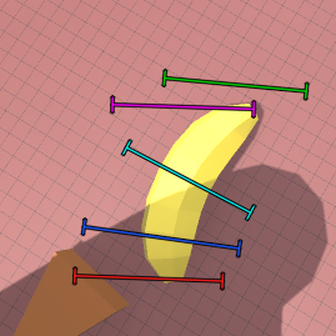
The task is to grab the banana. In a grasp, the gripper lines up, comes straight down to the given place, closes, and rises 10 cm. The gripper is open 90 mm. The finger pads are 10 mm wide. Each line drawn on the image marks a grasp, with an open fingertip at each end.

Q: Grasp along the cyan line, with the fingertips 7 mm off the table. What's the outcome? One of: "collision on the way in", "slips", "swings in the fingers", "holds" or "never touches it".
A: holds
